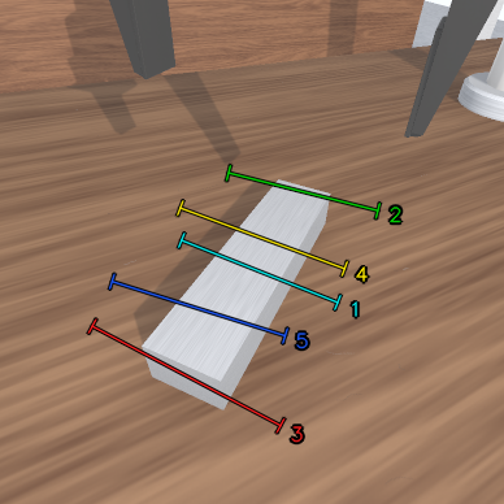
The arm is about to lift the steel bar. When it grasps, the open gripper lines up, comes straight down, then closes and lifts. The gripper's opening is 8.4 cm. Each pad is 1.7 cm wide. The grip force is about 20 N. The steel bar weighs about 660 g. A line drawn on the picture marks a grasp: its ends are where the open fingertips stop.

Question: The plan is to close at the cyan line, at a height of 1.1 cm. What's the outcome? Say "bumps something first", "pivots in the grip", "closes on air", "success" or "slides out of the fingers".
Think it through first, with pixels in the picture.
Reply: Open fingertips: [181, 240] and [337, 302]
Way in: clear.
The fingers overlap it by 1.0 cm from their tips.
Width at the pads: 3.2 cm
Once gripped, the pads press on it head-on.
Weight: about 660 g
Center of mass: [257, 268], 0.2 cm horizontally from the middle of where it's gripped
The pads can hold that.
Answer: success
